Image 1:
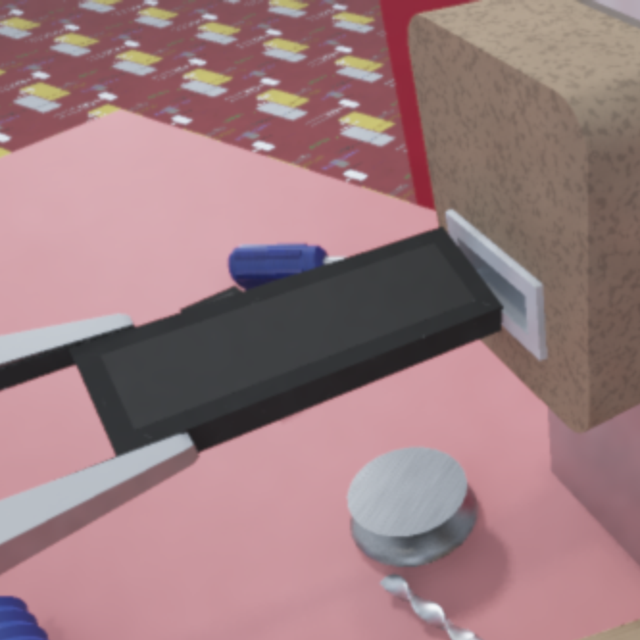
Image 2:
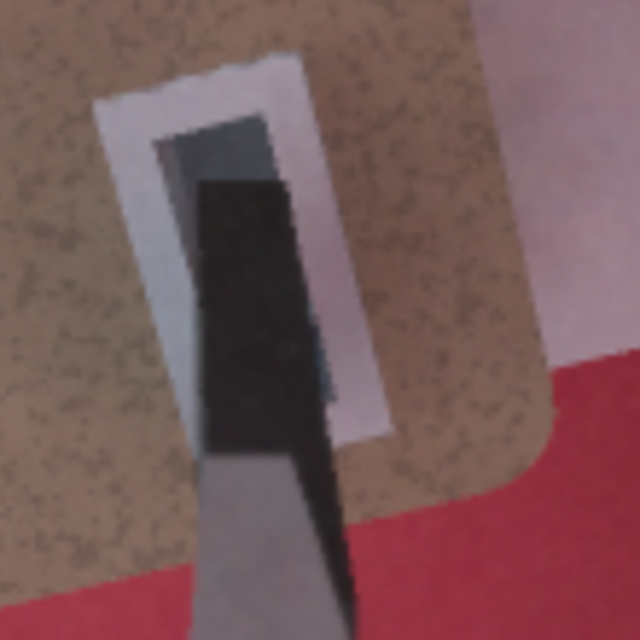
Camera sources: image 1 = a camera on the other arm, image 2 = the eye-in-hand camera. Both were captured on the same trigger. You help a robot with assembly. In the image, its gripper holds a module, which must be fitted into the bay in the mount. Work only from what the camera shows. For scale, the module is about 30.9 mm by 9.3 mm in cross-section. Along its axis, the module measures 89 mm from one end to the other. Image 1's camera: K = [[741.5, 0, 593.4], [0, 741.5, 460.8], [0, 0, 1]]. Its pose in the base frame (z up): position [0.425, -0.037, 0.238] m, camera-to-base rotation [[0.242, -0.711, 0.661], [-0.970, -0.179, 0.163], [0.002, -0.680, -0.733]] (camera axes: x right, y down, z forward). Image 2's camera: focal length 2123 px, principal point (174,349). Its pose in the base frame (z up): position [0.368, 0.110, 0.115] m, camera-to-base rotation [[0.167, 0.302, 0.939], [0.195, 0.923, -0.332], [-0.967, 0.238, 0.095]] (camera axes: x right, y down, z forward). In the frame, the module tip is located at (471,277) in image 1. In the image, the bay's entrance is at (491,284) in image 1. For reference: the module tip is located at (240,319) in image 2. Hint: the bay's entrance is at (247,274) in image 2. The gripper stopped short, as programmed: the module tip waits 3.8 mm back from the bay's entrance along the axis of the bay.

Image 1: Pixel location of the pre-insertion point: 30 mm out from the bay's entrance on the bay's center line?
(386,326)
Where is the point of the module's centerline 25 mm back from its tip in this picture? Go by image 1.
(382,310)
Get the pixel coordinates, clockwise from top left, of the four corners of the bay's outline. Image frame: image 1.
(457,236), (525,295), (528,335), (462,275)
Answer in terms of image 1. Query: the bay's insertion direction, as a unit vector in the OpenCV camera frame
[0.80, -0.43, 0.41]
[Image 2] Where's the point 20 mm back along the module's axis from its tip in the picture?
(246,394)
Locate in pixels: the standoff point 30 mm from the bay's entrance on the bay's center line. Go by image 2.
(256,377)
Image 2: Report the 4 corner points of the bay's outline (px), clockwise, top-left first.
(152,140), (263,112), (337,401), (232,427)
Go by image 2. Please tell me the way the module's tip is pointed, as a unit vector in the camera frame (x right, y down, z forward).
[0.00, -0.38, 0.93]
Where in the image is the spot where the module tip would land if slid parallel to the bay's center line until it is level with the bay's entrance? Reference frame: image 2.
(239,307)
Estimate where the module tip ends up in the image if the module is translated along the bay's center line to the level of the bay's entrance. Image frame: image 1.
(484,273)
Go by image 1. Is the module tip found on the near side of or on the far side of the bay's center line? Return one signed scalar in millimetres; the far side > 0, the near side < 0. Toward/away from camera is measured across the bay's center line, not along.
2
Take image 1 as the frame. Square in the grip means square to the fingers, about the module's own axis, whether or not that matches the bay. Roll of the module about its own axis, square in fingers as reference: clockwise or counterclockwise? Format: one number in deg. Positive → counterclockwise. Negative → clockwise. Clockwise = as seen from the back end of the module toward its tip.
0
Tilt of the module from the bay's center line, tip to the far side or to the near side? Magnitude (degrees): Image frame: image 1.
Near side, 1 deg
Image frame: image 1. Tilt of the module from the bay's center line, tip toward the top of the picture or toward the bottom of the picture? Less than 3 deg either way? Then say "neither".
neither
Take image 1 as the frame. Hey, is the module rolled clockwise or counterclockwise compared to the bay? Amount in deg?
Clockwise, 15 deg
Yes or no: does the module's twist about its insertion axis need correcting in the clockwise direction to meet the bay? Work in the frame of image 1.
No
